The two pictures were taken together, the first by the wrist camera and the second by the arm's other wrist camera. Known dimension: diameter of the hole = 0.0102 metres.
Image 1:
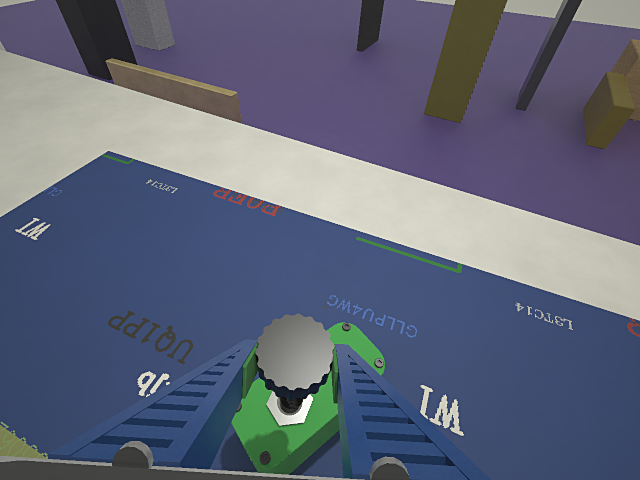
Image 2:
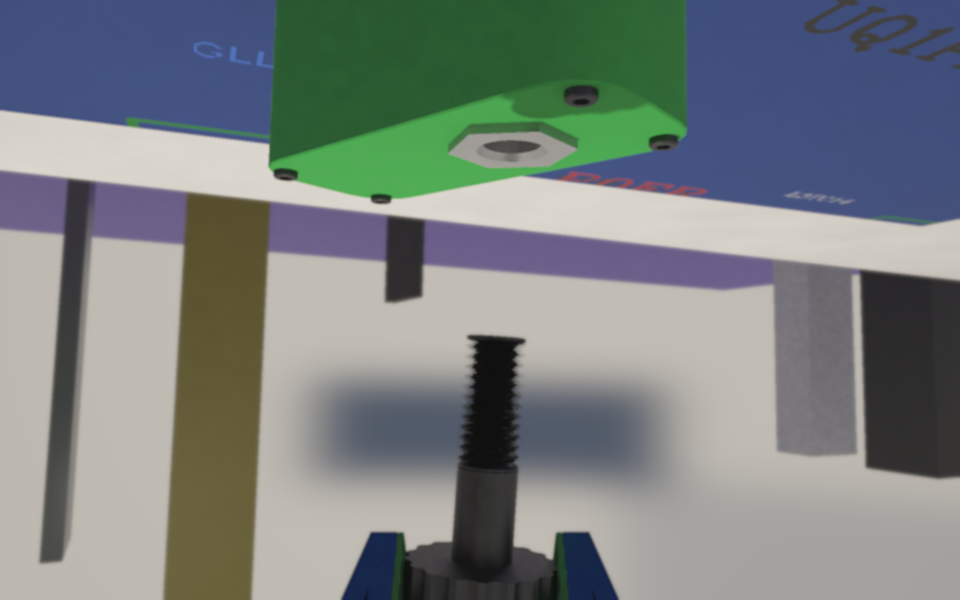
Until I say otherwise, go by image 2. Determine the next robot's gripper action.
Swing the held bolt's back end 3 degrees right, pivoting on its tip. Move the held bolt 2.1 mm right and 8.2 mm away from the camera. Then guide it straight in.
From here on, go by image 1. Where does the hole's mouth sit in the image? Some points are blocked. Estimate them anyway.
(289, 401)
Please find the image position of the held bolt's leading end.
(291, 396)
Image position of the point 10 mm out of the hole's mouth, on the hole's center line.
(289, 394)
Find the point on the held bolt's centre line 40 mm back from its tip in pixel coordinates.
(295, 354)
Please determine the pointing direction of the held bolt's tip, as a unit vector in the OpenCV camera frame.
[-0.06, 0.69, 0.72]
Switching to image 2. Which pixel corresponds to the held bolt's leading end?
(496, 336)
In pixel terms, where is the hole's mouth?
(511, 151)
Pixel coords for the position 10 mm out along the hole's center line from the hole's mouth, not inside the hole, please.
(511, 207)
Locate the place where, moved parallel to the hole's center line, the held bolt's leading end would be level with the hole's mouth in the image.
(500, 136)
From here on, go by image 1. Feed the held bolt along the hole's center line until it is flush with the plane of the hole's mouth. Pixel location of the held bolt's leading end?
(293, 419)
